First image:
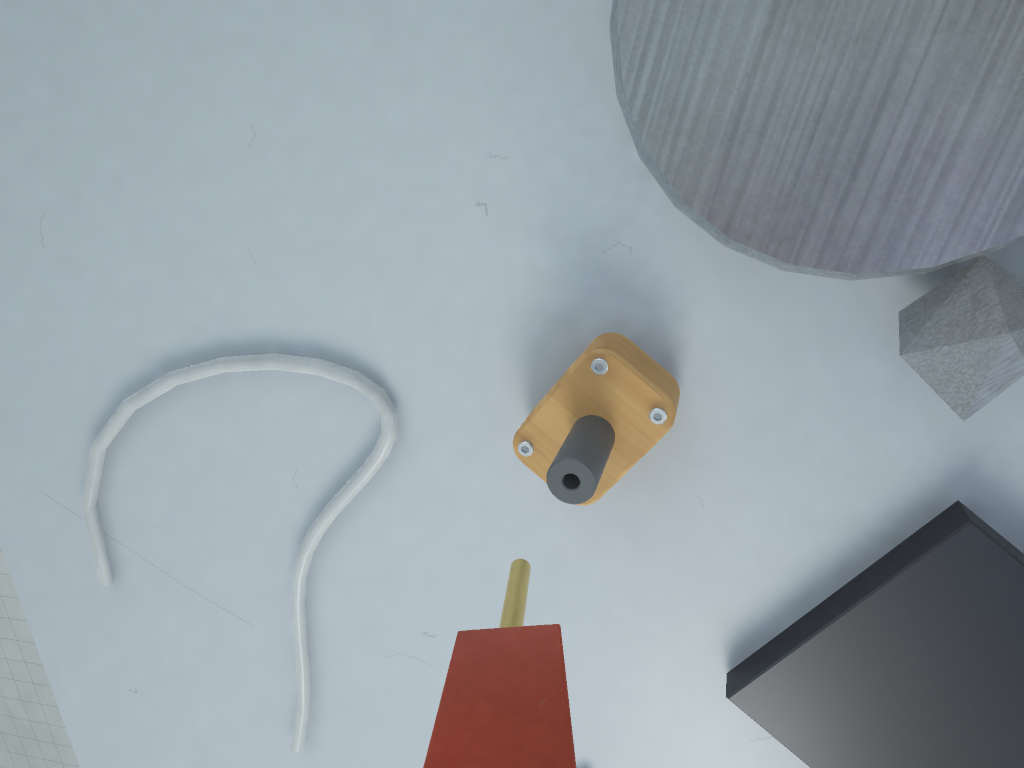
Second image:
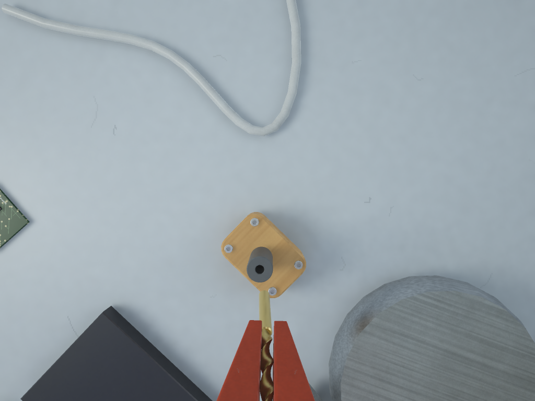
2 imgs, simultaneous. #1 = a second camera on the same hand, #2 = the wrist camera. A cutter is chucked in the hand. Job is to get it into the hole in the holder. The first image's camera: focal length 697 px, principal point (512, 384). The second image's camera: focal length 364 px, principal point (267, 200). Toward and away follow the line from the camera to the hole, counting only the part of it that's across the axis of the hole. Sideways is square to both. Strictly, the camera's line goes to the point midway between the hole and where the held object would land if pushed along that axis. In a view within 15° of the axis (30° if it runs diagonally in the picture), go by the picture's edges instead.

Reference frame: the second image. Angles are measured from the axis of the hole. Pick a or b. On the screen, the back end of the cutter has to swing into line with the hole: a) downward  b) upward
b
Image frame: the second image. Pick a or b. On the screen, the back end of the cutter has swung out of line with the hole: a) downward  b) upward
a
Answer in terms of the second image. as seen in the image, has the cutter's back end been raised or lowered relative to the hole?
it's been lowered.
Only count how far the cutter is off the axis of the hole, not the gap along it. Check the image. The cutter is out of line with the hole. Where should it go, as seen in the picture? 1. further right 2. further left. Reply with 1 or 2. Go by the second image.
2
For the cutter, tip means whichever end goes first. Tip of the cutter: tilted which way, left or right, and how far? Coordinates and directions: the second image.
2° to the left
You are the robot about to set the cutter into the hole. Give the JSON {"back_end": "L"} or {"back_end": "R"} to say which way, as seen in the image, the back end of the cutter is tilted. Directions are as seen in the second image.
{"back_end": "R"}
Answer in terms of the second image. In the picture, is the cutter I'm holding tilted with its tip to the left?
Yes
